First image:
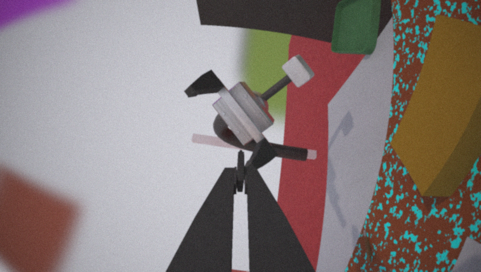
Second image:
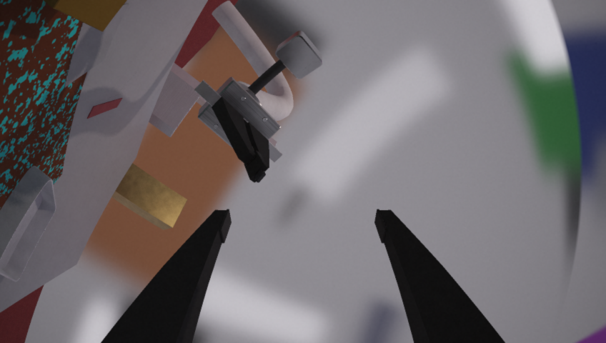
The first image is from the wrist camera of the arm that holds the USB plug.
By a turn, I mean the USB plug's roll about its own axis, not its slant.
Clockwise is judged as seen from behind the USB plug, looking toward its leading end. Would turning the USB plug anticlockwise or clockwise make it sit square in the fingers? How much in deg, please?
Anticlockwise, 3°
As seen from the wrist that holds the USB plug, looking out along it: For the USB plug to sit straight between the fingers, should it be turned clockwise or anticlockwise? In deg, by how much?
Anticlockwise, 3°
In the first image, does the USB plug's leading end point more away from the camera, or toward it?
Away
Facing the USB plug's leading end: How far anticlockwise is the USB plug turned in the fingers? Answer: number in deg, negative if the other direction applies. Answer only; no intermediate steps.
3
